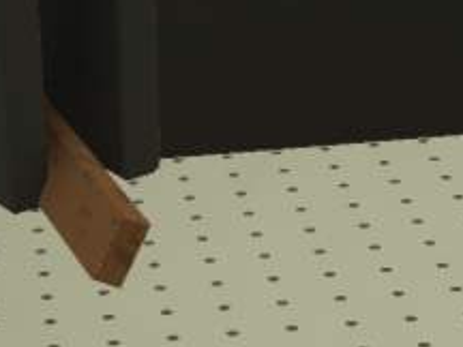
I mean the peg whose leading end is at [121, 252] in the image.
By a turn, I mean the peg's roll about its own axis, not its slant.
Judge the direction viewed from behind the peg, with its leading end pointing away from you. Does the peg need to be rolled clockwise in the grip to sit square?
Yes
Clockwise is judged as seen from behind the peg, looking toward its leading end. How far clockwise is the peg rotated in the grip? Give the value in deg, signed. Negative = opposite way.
-28.4
